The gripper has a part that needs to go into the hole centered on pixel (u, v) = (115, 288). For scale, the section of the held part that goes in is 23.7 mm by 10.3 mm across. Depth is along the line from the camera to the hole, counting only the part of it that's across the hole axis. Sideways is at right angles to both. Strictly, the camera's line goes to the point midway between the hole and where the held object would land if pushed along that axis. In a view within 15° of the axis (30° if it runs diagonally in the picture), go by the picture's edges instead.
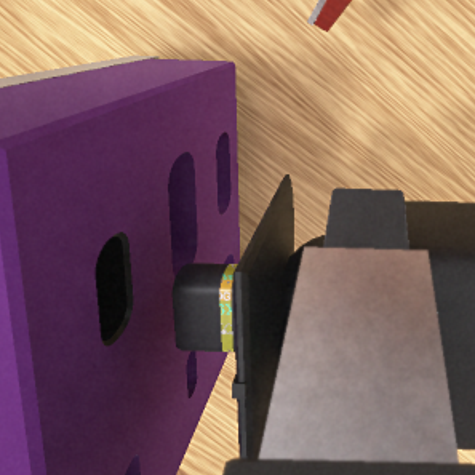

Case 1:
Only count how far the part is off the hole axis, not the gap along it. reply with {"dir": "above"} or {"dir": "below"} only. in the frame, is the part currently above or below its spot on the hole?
{"dir": "below"}

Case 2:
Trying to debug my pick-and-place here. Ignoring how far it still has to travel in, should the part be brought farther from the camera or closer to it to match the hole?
Closer

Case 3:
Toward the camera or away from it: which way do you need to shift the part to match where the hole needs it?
Toward

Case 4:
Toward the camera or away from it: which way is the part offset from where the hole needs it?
Away

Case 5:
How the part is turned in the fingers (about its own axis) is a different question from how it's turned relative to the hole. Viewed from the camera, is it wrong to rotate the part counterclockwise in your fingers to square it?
No

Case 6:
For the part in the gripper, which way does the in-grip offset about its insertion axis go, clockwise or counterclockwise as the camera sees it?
clockwise
